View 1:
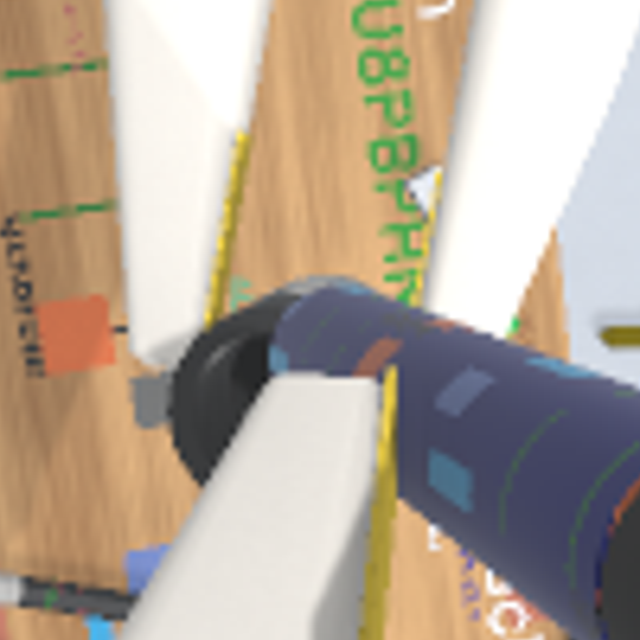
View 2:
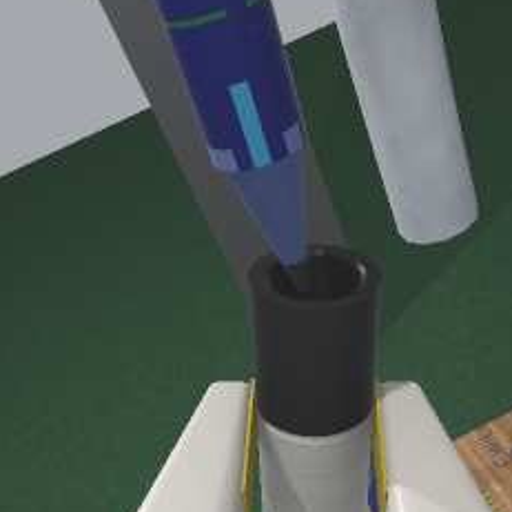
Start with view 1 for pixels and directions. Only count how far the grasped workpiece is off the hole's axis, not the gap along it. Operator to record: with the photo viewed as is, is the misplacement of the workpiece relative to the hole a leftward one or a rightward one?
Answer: Rightward
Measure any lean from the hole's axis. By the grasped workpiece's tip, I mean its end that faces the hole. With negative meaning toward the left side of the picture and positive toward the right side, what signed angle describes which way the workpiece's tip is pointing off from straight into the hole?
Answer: -15°
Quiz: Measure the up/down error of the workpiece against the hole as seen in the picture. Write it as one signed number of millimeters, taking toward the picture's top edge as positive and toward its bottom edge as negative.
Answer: +7.8 mm
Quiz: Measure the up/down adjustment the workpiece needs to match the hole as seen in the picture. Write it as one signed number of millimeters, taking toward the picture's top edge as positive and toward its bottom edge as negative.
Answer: -7.8 mm
